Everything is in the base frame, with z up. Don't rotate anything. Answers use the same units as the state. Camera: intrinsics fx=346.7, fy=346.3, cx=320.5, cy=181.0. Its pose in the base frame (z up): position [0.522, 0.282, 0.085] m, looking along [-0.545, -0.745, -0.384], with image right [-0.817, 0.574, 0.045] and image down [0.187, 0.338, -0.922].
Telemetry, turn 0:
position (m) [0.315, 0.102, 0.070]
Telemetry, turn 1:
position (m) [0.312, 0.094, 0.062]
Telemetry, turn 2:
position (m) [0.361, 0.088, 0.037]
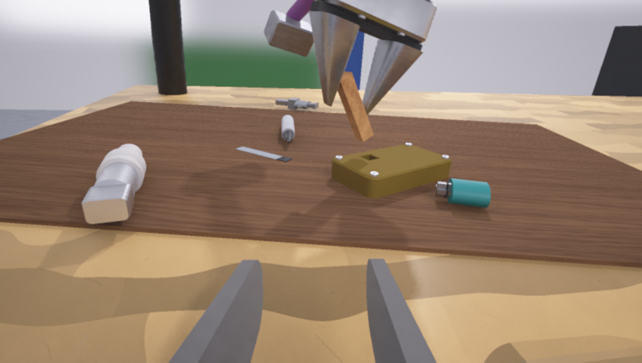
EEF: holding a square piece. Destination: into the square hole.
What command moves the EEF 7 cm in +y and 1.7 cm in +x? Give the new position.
[0.378, 0.158, 0.037]
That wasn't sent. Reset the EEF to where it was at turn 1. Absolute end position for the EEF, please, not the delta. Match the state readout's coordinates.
[0.312, 0.094, 0.062]
